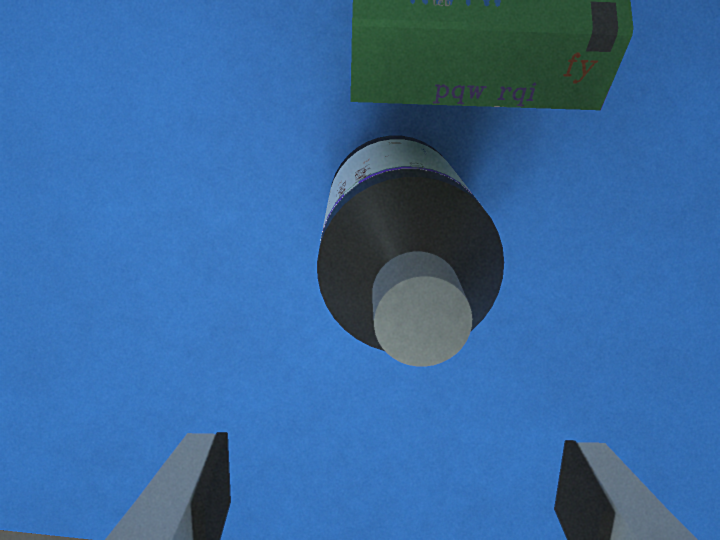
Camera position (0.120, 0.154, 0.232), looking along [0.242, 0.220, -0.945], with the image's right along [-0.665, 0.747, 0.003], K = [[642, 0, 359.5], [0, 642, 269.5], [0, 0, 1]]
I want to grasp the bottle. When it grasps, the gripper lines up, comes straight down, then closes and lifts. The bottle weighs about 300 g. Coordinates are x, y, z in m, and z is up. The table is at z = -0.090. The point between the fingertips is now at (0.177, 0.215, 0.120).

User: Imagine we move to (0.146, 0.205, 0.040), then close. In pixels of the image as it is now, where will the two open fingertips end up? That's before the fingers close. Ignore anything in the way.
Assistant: (315, 226) and (534, 232)

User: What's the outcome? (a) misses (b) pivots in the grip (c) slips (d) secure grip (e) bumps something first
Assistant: c

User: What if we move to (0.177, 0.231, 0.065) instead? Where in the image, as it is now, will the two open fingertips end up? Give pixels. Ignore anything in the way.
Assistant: (308, 381) and (539, 386)

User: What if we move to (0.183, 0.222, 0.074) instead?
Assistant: (268, 396) and (511, 402)
